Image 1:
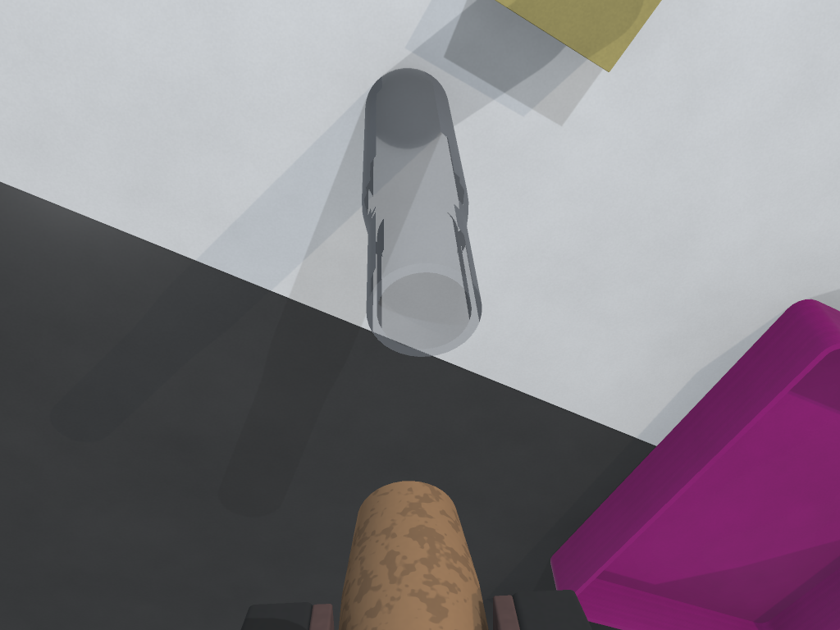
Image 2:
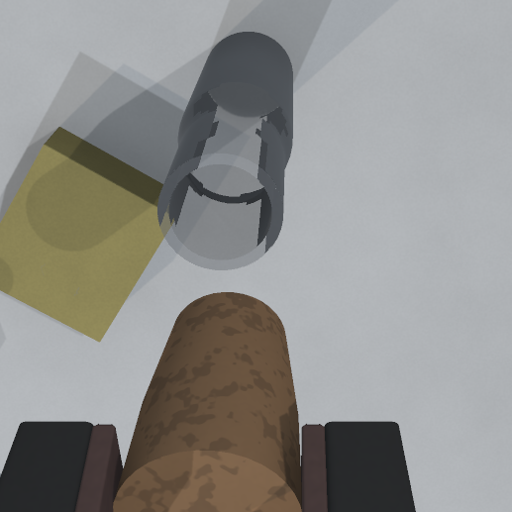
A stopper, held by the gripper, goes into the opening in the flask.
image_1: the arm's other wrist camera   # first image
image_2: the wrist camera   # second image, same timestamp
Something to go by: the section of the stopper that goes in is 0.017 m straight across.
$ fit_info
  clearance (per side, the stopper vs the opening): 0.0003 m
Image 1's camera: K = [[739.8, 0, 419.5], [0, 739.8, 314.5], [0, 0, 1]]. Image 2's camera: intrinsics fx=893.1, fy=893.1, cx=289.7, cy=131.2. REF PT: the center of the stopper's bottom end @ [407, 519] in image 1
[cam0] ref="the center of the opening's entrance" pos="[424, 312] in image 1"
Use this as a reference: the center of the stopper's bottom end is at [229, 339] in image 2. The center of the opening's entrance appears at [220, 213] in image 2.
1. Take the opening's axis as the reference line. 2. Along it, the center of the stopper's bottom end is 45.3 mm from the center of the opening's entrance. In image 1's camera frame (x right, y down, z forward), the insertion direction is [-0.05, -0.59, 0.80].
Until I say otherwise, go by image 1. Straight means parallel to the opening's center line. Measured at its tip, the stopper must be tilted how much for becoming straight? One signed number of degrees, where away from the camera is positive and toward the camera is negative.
-8.4°

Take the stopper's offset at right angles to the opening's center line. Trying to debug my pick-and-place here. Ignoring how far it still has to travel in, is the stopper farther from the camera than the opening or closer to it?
Farther

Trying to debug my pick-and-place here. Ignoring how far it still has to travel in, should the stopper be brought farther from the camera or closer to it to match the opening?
Closer

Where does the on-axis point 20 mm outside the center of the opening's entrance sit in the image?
[430, 384]

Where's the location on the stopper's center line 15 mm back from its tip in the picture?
[412, 609]

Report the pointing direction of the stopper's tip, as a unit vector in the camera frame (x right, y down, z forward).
[-0.05, -0.47, 0.88]

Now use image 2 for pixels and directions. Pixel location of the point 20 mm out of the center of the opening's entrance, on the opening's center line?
[210, 263]

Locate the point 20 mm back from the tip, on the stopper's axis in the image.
[214, 465]

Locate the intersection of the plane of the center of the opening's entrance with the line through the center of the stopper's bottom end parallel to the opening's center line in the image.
[247, 201]

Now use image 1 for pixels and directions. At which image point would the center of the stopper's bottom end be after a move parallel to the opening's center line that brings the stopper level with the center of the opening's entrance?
[399, 322]
